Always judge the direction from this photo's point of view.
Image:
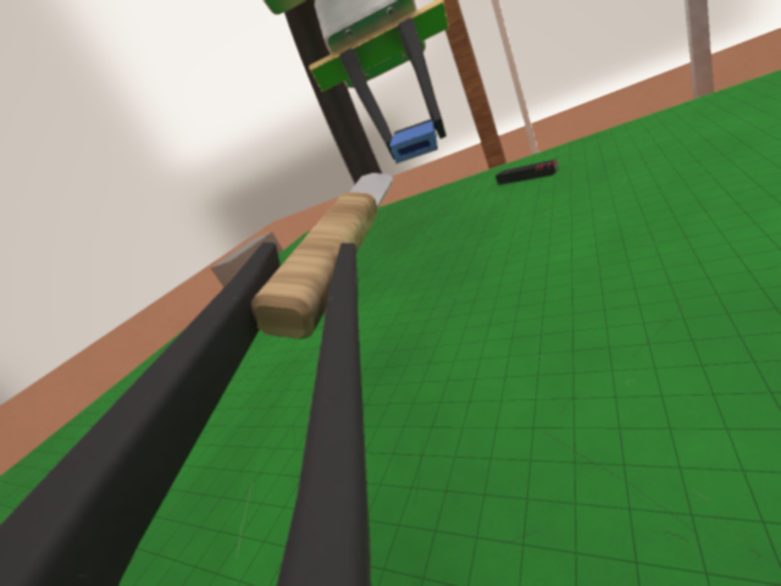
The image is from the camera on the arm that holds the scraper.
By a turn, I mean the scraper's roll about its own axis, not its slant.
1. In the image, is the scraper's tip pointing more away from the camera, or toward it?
away
